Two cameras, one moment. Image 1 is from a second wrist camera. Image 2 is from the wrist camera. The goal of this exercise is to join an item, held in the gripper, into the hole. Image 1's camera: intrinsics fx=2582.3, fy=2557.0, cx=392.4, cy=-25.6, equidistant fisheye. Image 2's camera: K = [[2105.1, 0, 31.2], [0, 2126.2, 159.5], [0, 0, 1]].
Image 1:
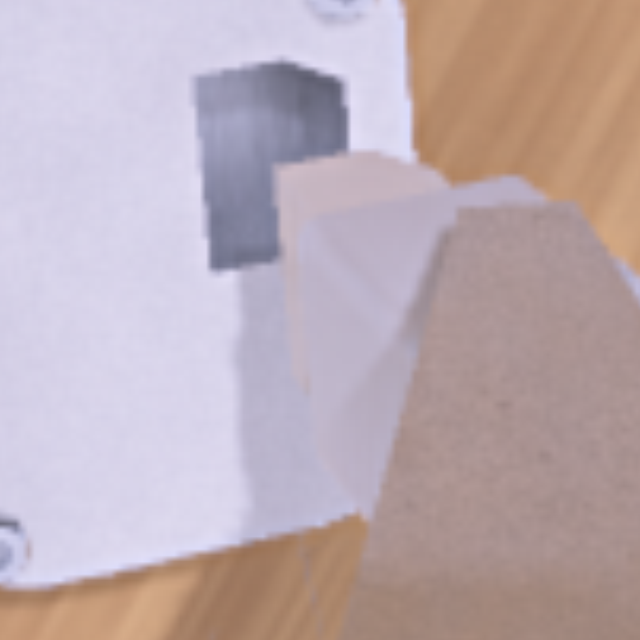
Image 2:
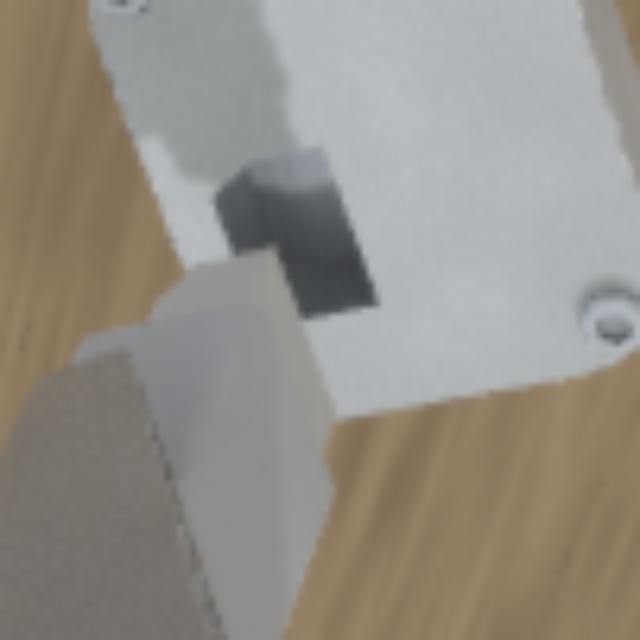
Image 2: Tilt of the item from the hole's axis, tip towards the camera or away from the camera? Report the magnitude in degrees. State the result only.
0°
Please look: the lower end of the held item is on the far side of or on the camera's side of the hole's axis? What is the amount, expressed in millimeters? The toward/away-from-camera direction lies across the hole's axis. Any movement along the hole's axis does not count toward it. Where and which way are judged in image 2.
0.1 mm to the camera's side
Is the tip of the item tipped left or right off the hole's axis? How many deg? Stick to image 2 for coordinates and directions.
0°
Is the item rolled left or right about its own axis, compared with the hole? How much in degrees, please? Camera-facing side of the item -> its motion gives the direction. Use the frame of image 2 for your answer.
0°
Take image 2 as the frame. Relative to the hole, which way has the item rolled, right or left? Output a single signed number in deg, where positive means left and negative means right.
0
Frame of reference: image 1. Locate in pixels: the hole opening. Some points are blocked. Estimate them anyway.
[276, 162]
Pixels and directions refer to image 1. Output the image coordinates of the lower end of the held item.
[360, 256]
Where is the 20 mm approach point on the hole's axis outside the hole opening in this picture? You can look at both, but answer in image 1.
[358, 251]
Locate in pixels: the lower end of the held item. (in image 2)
[243, 343]
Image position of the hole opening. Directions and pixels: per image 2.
[290, 239]
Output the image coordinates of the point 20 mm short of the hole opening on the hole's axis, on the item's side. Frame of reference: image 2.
[243, 338]
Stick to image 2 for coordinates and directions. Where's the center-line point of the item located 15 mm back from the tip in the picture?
[201, 431]
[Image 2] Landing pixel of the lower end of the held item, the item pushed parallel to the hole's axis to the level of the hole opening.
[292, 239]
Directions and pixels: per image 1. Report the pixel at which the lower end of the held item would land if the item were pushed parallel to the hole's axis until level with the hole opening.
[273, 162]
